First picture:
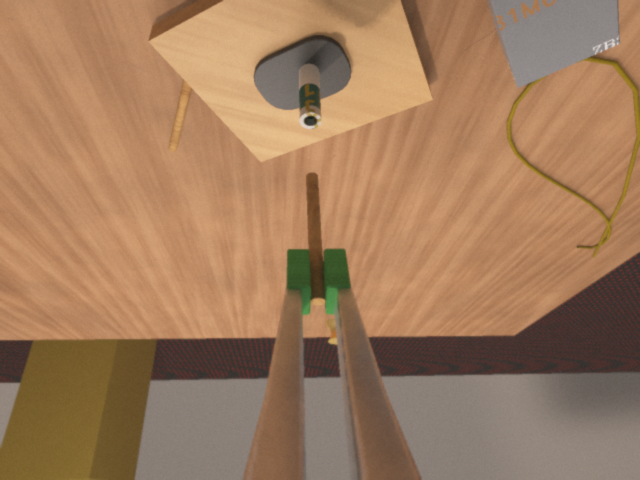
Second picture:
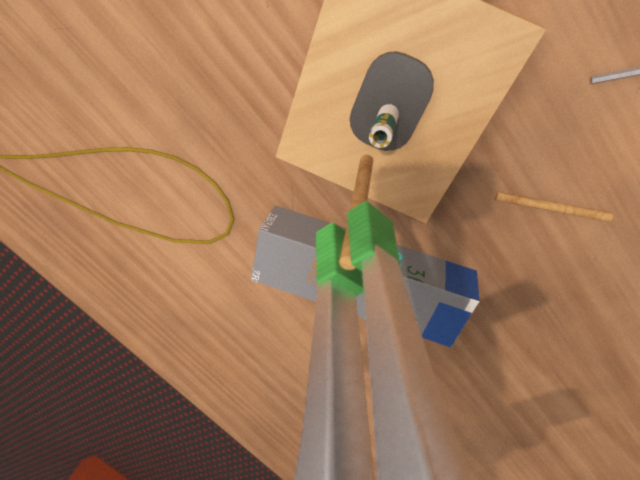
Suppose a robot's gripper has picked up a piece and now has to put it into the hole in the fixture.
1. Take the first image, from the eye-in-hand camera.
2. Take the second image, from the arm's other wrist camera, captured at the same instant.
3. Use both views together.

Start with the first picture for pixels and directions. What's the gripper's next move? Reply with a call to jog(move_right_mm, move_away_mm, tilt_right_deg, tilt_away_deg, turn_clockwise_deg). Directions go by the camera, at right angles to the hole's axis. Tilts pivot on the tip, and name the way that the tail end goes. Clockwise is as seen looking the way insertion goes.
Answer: jog(0.1, -1.8, -1, 7, 0)
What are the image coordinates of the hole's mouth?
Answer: [310, 121]
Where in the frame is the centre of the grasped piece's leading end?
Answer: [311, 176]
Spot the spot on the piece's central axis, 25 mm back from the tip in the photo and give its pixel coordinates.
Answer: [314, 231]
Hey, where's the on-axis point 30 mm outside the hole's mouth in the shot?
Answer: [312, 182]
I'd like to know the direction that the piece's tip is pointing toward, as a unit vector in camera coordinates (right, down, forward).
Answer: [-0.04, -0.80, 0.60]
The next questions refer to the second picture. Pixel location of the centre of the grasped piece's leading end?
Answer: [366, 160]
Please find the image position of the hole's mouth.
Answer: [380, 137]
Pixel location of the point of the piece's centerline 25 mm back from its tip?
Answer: [359, 202]
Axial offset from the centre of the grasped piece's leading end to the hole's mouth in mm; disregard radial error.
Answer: 26 mm
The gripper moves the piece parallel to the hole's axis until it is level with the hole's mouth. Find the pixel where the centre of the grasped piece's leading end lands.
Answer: [377, 133]
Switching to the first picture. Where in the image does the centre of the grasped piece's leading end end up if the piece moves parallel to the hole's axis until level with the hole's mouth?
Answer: [310, 124]
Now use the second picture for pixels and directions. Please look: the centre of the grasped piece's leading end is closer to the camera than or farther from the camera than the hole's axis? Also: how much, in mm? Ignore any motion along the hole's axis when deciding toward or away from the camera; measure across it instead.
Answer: 1 mm closer
